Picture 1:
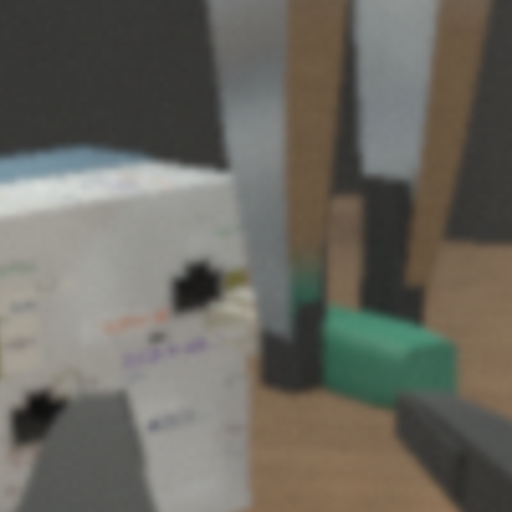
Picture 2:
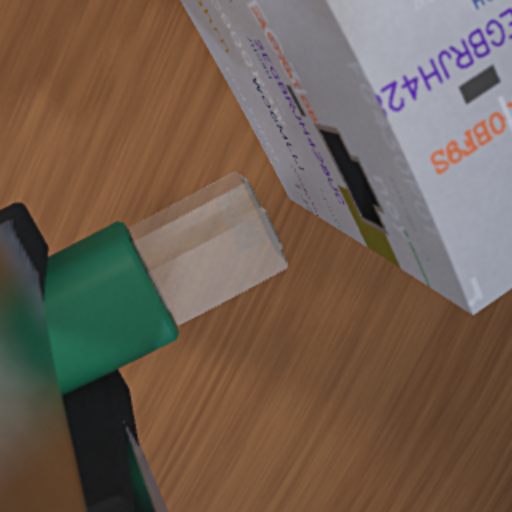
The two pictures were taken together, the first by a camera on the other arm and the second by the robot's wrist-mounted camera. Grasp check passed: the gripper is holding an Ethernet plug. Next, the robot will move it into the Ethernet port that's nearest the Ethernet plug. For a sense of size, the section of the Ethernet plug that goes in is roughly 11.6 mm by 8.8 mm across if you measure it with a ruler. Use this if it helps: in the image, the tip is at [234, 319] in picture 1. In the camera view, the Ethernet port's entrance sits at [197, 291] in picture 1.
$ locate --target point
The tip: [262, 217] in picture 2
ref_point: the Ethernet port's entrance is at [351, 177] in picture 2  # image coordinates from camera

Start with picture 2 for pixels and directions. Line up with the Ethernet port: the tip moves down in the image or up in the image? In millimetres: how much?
down, 1.3 mm
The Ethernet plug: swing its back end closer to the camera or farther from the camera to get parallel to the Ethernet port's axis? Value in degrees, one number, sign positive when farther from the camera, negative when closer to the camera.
0.5
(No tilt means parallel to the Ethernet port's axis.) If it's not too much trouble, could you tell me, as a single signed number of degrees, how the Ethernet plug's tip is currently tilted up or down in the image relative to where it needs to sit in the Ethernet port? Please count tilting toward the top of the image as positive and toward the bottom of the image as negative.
-2.0°
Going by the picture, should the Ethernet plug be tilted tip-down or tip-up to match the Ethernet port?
tip-up
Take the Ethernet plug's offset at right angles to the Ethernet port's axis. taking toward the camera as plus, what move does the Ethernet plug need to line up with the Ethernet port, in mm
+3.1 mm
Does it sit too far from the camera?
Yes.
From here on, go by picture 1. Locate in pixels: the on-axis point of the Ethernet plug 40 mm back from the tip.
[388, 365]
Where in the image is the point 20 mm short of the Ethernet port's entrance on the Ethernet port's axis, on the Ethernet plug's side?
[267, 309]
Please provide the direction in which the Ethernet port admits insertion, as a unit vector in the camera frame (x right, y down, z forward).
[-0.55, -0.14, 0.82]
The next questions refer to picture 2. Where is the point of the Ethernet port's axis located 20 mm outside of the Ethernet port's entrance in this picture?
[203, 265]
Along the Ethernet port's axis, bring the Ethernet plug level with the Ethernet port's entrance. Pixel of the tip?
[340, 170]
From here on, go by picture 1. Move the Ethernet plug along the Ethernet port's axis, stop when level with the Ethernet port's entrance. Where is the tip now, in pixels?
[196, 308]
